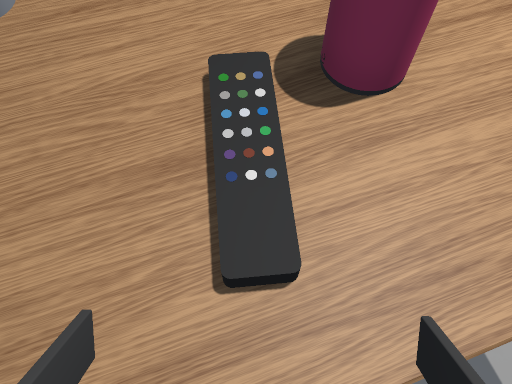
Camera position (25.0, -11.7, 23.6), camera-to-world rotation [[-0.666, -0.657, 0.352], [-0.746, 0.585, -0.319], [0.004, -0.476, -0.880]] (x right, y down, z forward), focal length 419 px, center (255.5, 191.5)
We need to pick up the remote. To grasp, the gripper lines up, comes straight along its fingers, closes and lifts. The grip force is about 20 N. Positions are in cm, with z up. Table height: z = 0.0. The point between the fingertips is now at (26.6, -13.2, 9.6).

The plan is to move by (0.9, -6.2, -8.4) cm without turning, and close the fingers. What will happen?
A finger hits the remote on the way in.

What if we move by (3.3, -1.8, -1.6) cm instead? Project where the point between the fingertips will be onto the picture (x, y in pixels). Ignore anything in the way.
(233, 247)

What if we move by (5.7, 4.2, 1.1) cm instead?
(34, 282)

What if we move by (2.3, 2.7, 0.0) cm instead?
(143, 337)

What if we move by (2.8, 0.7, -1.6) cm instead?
(190, 298)

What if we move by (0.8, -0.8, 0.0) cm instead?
(258, 301)

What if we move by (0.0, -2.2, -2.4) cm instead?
(297, 308)

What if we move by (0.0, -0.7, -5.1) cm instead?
(266, 346)

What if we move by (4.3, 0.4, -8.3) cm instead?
(195, 306)
